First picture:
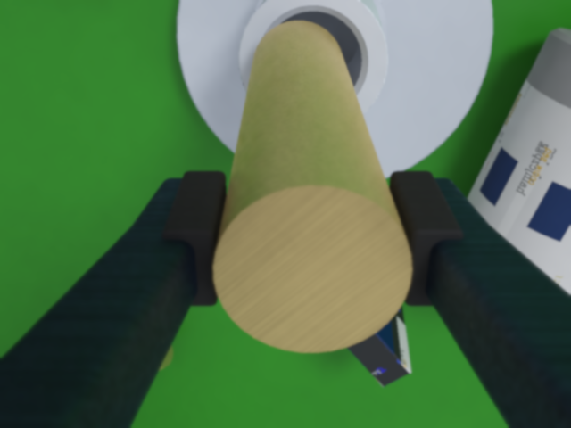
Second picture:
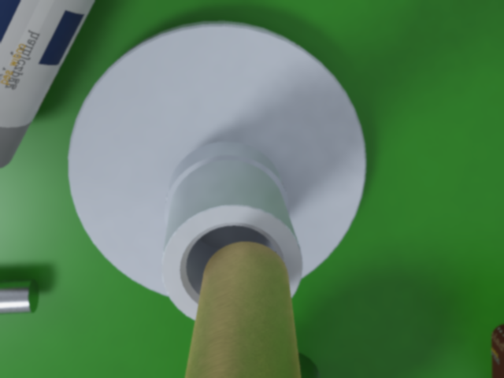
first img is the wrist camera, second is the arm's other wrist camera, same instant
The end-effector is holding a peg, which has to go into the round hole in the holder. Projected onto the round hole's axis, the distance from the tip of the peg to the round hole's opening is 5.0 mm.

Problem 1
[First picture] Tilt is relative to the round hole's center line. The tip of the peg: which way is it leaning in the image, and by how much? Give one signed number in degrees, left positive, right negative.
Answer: 5°
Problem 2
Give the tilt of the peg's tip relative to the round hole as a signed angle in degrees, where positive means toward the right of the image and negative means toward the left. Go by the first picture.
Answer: -5°
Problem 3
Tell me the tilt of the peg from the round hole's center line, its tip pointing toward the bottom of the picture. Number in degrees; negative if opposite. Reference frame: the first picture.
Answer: 0
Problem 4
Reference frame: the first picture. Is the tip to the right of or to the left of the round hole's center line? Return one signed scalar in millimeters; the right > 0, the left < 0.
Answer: -4.2
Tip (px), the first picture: (297, 67)
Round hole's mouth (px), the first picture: (312, 63)
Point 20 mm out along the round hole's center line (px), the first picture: (308, 80)
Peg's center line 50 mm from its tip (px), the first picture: (301, 120)
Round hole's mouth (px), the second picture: (232, 270)
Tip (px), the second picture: (246, 280)
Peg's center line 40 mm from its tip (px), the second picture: (243, 357)
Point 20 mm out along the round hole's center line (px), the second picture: (236, 303)
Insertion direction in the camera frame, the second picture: [-0.08, -0.37, 0.93]
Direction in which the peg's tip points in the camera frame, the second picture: [0.00, -0.34, 0.94]
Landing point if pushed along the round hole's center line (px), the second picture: (244, 272)
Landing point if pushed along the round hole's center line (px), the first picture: (299, 63)
